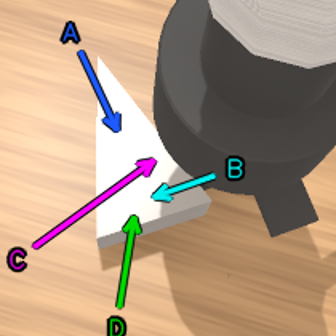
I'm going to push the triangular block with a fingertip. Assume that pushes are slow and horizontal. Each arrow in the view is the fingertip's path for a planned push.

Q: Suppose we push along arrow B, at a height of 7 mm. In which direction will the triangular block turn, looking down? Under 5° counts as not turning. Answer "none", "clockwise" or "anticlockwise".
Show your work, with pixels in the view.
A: The push goes from [213, 176] to [155, 196].
In the view, it goes mostly left.
The center of mass is at [134, 171]. Projected to the push's height, it's at [134, 177].
The push's line passes below the center of mass.
Pushing left, below the center of mass, turns it clockwise.
Answer: clockwise
